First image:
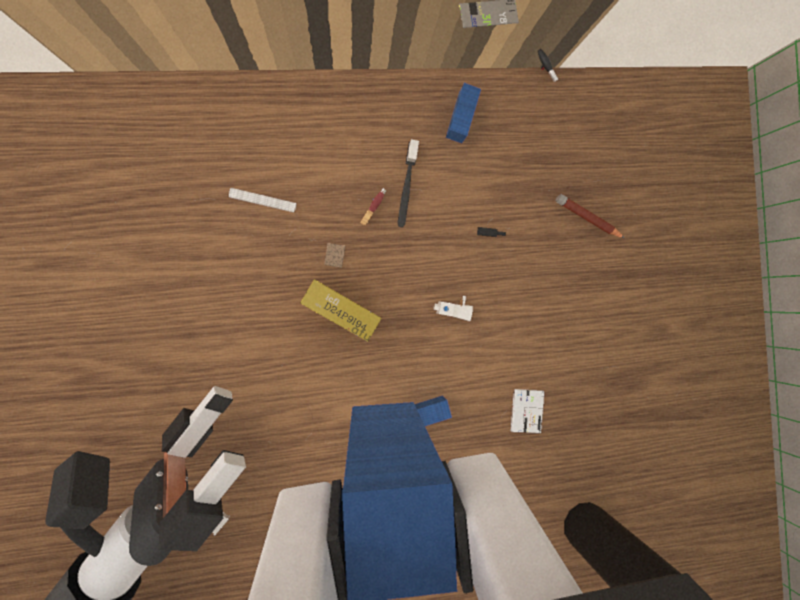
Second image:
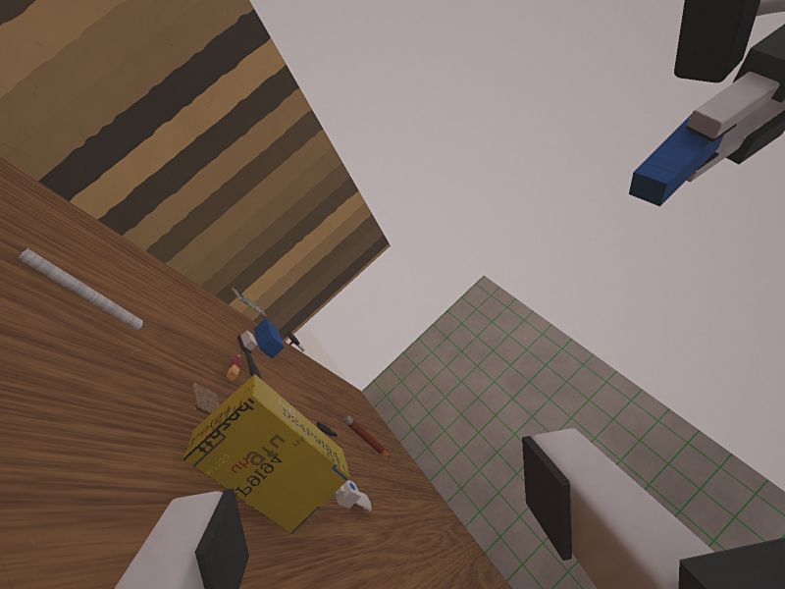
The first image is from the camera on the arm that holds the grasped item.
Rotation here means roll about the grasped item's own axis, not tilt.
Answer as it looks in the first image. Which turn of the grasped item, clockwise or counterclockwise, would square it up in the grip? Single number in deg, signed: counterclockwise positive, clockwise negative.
5.2

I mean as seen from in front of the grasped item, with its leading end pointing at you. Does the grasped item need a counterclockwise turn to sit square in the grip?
No

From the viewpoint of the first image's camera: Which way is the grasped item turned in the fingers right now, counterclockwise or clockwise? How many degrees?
5.2° clockwise
